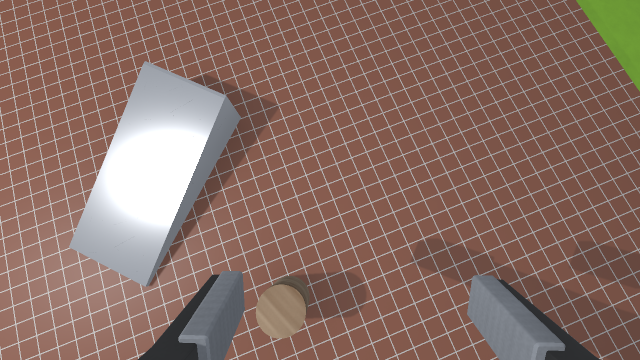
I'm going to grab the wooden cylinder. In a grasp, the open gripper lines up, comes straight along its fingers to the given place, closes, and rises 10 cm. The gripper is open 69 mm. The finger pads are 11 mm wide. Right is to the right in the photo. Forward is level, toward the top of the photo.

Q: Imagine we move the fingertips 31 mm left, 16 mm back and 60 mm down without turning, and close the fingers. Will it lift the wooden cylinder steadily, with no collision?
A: Yes

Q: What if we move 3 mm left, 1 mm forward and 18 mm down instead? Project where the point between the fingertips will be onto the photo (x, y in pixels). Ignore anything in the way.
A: (341, 281)

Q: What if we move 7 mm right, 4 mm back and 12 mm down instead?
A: (372, 297)

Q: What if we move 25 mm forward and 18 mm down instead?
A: (348, 216)

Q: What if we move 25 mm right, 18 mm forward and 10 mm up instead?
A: (445, 232)
